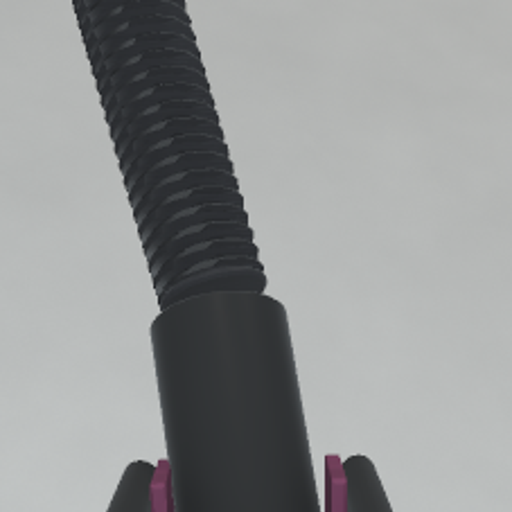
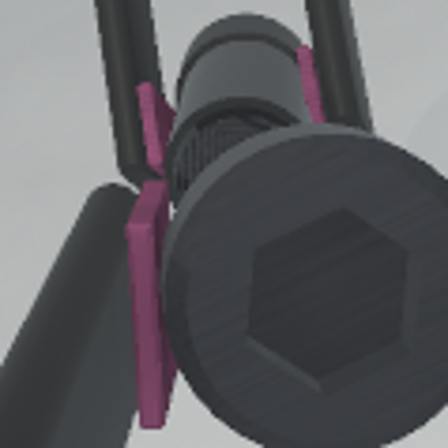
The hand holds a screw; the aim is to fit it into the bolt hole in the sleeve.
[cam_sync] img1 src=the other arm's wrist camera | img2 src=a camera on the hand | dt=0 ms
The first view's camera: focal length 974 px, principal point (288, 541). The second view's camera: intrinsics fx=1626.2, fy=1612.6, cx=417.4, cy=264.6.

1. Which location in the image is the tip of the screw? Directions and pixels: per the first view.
(215, 299)

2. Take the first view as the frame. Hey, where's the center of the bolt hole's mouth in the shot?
(218, 322)

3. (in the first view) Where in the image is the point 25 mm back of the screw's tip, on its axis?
(176, 168)

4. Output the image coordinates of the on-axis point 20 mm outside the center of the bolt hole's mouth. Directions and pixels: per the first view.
(202, 218)

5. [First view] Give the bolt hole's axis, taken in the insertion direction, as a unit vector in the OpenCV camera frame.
[0.16, 0.97, -0.20]

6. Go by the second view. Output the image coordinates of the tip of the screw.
(242, 180)

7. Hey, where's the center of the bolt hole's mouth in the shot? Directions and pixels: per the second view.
(242, 173)

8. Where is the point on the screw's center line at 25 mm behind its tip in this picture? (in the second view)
(258, 201)

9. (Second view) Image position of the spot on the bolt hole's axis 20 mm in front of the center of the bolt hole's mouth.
(240, 204)

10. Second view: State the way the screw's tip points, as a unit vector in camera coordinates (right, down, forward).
[-0.19, -0.17, 0.97]

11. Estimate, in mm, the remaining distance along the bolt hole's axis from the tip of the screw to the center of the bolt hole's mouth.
4.3 mm

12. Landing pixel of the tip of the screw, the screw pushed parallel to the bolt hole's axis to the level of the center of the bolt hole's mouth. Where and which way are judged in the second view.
(242, 173)

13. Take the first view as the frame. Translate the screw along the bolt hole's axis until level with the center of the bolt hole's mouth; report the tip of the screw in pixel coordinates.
(218, 322)

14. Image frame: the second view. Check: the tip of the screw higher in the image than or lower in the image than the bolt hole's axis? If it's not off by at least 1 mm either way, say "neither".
neither

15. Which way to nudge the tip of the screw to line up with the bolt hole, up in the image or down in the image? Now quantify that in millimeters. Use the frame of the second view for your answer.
0.1 mm up

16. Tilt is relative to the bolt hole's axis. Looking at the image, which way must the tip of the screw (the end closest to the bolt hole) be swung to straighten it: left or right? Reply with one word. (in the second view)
right

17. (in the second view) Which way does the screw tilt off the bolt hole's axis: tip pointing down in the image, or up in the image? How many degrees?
6 degrees down

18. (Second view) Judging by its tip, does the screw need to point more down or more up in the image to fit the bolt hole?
up

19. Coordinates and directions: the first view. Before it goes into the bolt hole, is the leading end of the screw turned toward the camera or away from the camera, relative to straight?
away

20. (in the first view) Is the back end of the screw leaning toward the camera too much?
Yes
